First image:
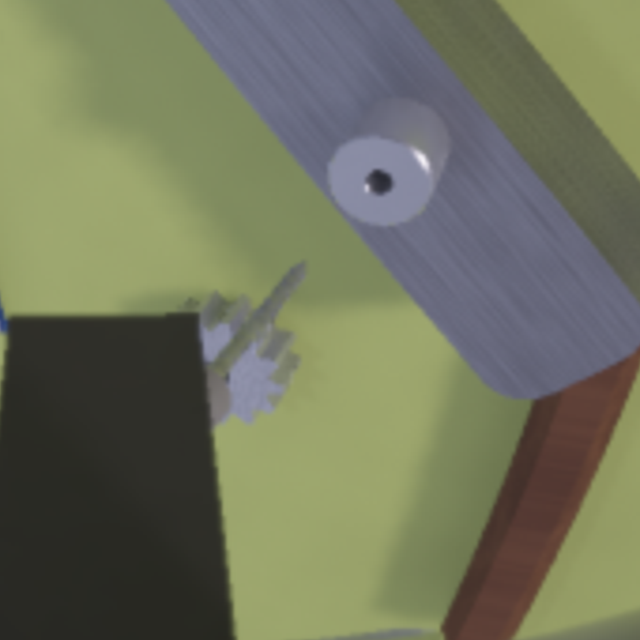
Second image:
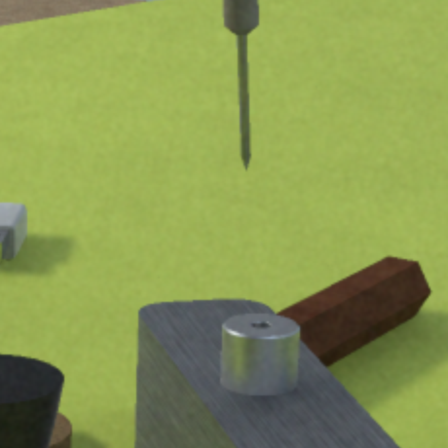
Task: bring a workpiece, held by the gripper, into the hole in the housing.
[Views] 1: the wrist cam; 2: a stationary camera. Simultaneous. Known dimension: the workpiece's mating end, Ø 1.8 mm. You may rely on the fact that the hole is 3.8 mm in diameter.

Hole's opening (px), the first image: [378, 182]
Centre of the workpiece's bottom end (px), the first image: [306, 262]
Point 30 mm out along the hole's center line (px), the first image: [304, 313]
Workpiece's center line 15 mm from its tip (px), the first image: [254, 326]
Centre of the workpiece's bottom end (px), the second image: [246, 170]
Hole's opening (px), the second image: [261, 324]
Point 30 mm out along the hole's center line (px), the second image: [267, 170]
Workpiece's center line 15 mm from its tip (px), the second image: [243, 92]
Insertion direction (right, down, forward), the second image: [-0.04, 0.96, 0.26]
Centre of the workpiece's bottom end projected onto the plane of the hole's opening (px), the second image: [239, 337]
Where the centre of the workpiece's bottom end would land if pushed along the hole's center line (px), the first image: [385, 127]
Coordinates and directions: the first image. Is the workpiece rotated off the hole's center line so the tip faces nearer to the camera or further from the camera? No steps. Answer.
Further
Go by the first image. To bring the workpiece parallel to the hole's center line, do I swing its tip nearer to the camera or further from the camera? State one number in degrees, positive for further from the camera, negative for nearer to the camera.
-8
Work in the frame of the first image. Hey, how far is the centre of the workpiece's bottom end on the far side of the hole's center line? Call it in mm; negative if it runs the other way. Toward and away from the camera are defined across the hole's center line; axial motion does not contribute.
-8.1
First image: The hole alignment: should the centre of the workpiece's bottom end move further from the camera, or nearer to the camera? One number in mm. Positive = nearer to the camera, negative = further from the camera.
-8.1
